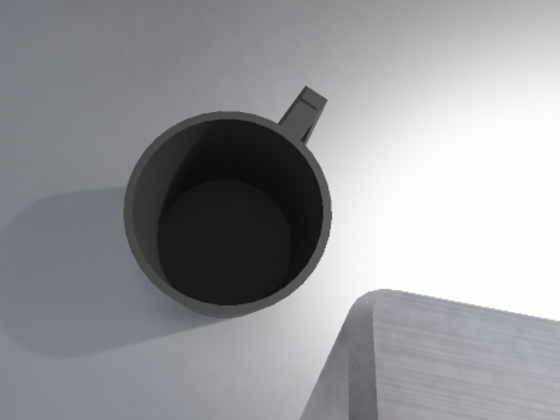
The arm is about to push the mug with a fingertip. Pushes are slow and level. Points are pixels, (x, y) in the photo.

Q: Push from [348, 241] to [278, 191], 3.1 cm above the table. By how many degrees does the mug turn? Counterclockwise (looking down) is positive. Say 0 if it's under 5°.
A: 19
